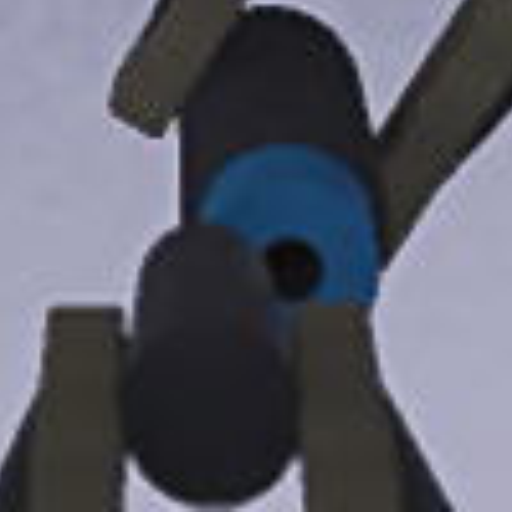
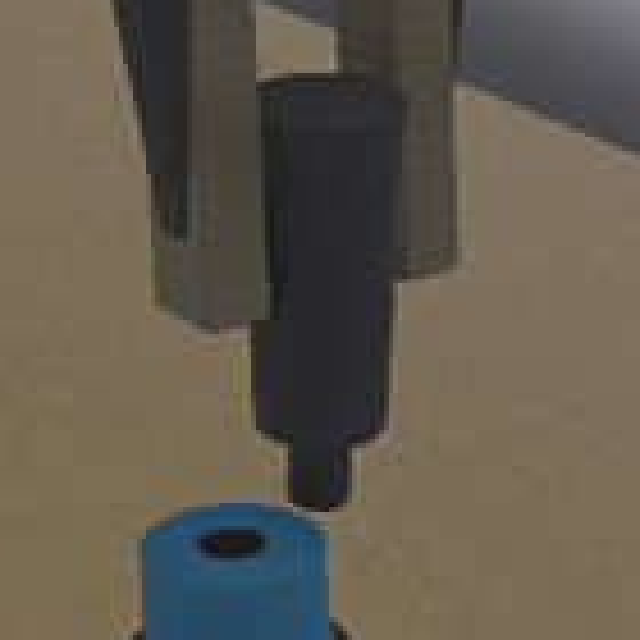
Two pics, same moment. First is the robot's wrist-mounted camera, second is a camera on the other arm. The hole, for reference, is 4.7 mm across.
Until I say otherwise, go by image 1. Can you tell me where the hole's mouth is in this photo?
(290, 270)

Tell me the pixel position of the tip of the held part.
(201, 263)

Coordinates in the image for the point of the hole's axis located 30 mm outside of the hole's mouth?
(316, 484)

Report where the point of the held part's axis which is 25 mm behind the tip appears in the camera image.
(210, 389)

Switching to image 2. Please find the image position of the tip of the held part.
(318, 496)

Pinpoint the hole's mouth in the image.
(231, 543)

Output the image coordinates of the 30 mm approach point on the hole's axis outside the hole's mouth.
(207, 118)

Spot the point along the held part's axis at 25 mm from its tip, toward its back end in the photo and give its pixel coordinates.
(323, 158)

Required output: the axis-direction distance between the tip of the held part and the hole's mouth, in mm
2.2 mm

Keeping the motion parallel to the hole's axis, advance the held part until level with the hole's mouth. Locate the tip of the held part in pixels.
(320, 525)

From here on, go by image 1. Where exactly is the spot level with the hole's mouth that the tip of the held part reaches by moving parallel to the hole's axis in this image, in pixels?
(201, 250)

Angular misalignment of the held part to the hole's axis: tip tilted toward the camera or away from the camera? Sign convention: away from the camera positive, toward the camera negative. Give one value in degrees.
7

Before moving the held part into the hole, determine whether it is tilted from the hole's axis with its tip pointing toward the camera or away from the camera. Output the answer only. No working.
Away

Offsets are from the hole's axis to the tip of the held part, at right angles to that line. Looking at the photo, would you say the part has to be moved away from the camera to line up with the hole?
Yes

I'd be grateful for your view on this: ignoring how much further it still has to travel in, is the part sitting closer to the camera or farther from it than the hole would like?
closer
